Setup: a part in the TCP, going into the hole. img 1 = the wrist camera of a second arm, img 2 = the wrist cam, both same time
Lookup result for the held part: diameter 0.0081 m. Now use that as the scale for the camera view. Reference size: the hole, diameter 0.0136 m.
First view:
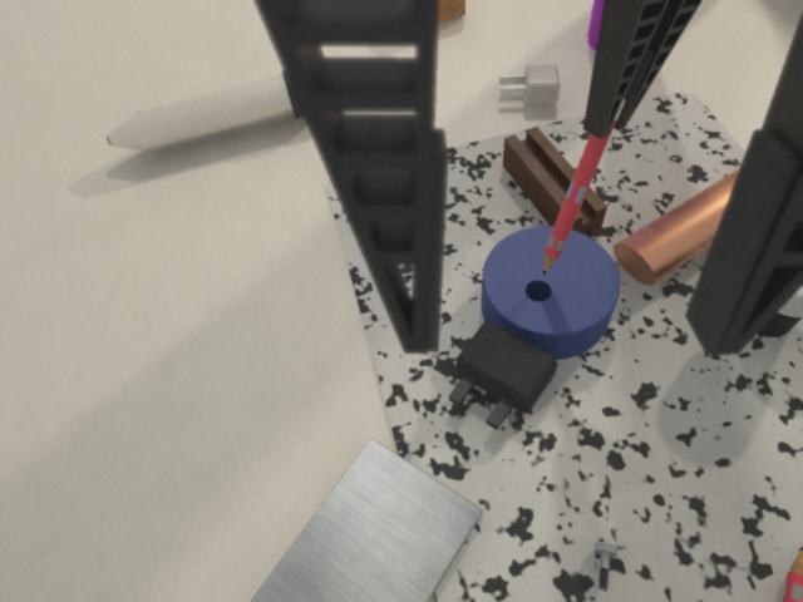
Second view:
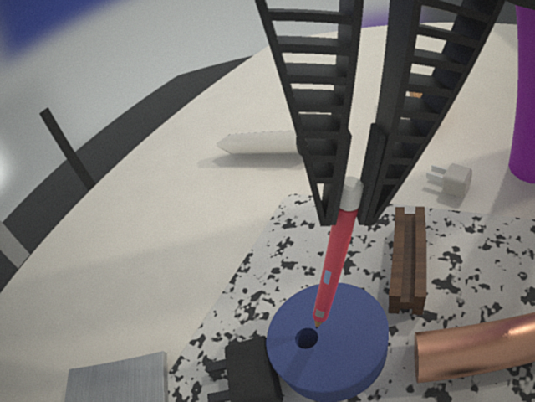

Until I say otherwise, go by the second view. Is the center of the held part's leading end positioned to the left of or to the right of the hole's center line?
right
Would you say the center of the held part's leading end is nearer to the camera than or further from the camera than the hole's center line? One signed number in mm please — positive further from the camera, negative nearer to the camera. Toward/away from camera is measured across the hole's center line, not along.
0.8
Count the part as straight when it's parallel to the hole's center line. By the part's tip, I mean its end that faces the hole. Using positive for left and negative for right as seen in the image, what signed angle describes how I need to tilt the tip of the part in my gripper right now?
-16.4°
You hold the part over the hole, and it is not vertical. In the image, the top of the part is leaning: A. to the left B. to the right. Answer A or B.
B
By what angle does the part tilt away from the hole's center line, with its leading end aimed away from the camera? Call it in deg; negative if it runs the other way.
5.3
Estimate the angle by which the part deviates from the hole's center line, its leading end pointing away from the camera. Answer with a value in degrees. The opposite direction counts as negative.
5.3
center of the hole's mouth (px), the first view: [538, 290]
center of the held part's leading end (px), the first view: [543, 274]
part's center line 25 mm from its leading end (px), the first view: [559, 236]
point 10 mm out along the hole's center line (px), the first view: [540, 279]
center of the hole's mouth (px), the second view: [306, 338]
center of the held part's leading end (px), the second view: [316, 328]
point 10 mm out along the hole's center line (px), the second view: [302, 331]
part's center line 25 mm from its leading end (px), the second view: [322, 305]
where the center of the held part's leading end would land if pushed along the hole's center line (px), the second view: [318, 331]
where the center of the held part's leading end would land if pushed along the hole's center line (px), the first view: [542, 280]
